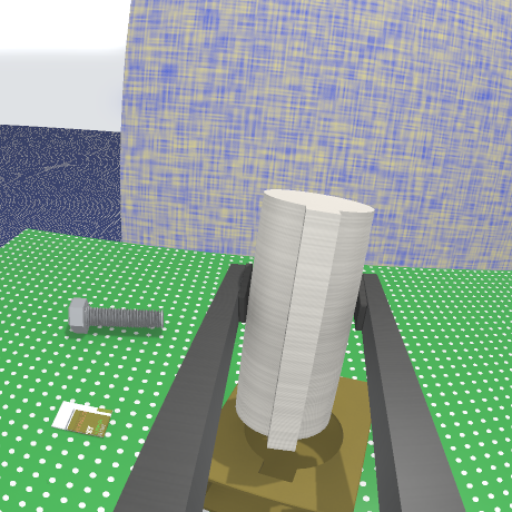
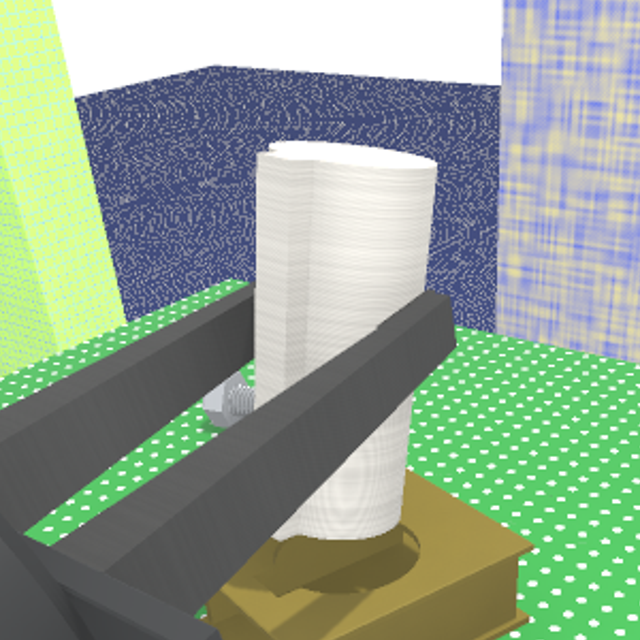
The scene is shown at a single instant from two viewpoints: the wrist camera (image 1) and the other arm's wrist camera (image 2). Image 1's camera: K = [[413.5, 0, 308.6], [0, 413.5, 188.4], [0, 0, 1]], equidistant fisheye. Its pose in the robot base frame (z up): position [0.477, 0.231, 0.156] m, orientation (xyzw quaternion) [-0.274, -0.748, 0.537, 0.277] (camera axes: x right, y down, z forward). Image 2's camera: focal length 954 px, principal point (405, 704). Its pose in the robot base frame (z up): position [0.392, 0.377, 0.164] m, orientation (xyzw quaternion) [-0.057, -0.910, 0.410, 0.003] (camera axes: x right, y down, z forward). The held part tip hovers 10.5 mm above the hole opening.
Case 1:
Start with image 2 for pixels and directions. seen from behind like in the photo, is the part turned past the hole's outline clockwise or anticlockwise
anticlockwise

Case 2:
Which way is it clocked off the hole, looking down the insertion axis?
Counterclockwise

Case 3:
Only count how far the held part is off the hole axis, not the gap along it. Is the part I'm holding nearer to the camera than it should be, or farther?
It's farther than it should be.

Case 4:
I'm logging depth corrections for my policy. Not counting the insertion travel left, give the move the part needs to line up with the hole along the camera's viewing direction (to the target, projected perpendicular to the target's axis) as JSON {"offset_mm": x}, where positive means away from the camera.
{"offset_mm": -4.7}

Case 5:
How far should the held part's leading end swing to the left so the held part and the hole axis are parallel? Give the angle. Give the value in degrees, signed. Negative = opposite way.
-8.7

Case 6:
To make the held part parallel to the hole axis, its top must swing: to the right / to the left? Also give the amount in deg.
8.7° left

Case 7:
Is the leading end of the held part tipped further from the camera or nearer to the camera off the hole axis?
nearer

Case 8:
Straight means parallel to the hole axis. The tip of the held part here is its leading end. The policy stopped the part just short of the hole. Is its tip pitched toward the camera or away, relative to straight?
Its tip is pitched toward the camera.
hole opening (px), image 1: (294, 430)
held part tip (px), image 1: (283, 409)
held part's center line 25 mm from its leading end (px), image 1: (292, 355)
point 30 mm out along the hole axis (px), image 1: (302, 376)
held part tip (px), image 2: (332, 508)
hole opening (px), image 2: (347, 551)
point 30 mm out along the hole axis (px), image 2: (337, 447)
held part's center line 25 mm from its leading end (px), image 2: (337, 415)
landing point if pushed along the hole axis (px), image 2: (335, 543)
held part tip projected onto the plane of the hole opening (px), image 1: (280, 426)
